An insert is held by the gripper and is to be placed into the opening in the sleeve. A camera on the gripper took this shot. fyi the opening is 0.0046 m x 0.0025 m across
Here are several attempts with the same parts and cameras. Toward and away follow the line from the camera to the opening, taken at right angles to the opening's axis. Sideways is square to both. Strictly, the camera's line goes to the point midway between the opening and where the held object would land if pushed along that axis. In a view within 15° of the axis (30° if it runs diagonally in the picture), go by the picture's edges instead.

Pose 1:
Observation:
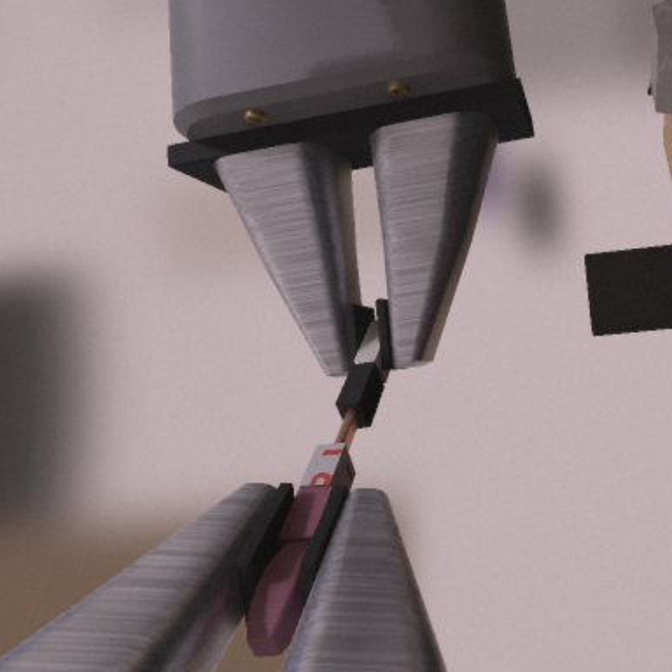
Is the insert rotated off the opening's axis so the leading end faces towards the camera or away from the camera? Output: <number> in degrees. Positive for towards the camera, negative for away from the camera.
-0.9

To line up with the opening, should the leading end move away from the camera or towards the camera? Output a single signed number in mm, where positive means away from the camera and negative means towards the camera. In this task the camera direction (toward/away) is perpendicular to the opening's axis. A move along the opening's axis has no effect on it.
1.1

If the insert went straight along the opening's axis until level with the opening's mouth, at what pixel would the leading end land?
[354, 413]

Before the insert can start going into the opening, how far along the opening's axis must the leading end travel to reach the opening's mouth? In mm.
0.2 mm

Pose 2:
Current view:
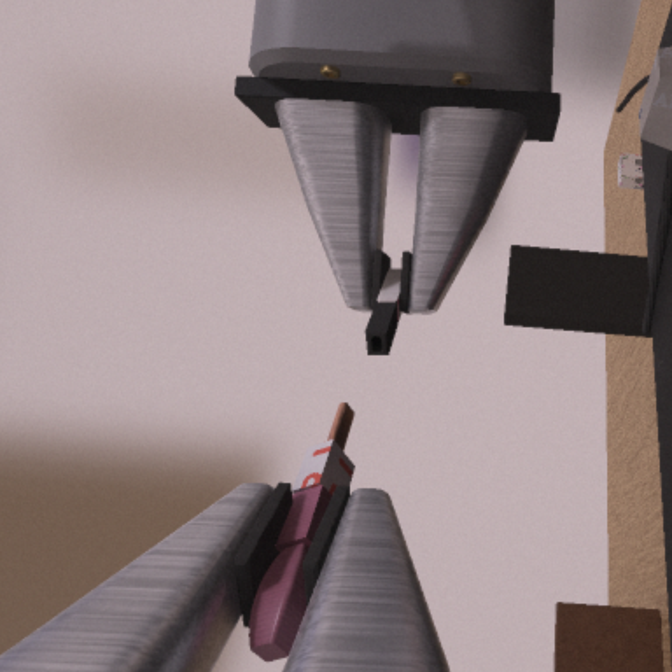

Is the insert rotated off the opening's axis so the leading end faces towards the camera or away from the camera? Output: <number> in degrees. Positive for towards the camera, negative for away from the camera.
0.6

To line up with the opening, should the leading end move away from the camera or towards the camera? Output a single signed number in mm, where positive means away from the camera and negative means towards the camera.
3.1

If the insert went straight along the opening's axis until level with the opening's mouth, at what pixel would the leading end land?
[374, 333]

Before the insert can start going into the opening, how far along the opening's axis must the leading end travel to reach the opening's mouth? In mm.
25.9 mm

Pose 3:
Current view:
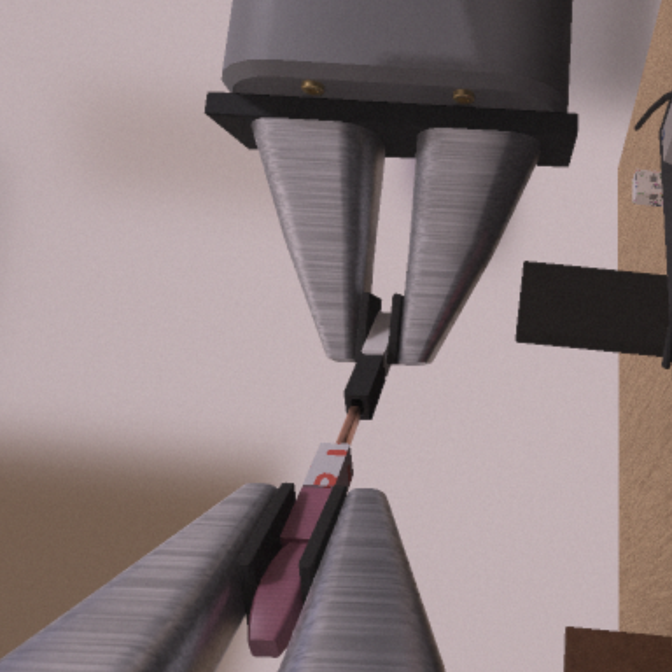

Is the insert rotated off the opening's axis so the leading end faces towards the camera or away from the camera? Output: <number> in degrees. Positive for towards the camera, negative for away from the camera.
0.0

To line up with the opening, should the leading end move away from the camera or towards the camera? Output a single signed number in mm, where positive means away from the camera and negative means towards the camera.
0.0

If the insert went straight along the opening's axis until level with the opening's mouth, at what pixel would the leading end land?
[357, 407]

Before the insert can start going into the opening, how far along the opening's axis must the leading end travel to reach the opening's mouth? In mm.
1.6 mm

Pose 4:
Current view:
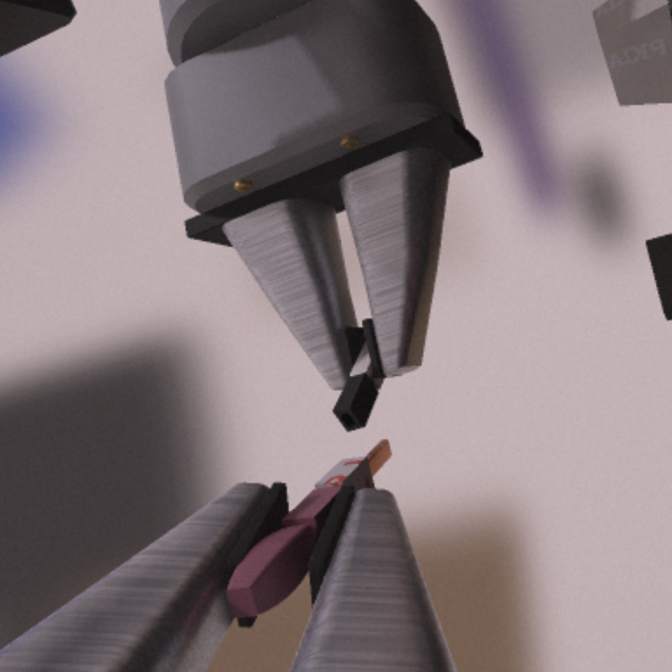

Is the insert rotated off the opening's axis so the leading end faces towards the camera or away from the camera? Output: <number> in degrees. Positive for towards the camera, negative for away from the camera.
-15.6

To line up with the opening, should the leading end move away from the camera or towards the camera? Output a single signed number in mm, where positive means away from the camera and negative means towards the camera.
16.3

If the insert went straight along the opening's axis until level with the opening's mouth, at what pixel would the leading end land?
[407, 387]

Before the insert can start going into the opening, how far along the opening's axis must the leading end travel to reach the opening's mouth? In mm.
19.2 mm

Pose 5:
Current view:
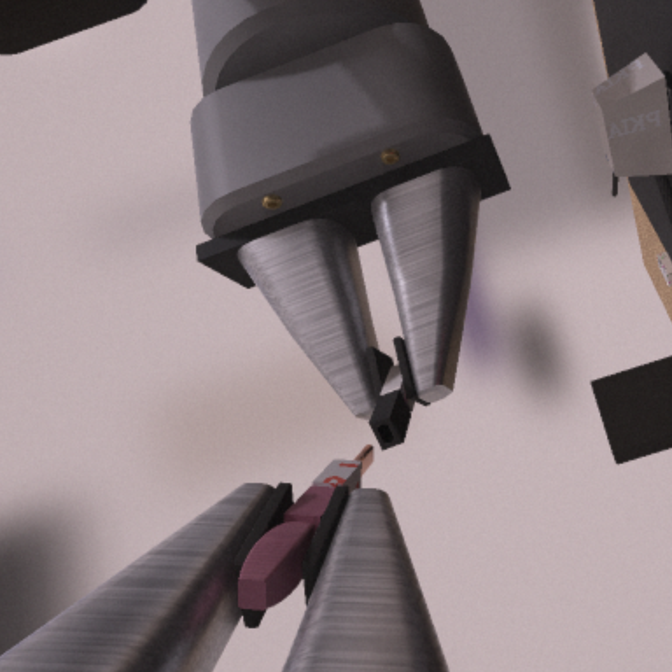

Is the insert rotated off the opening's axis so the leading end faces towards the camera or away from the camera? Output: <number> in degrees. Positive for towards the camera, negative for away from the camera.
-6.0

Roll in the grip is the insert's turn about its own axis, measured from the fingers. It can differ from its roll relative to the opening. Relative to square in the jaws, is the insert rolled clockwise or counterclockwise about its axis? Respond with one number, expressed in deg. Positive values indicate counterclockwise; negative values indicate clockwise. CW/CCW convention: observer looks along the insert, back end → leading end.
0.3

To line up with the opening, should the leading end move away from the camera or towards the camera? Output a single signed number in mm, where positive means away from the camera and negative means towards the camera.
-1.7

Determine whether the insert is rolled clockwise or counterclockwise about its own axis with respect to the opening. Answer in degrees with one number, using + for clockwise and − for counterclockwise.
23.1

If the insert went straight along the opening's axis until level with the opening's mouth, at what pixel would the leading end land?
[375, 437]

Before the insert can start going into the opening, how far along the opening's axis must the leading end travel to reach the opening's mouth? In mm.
6.3 mm
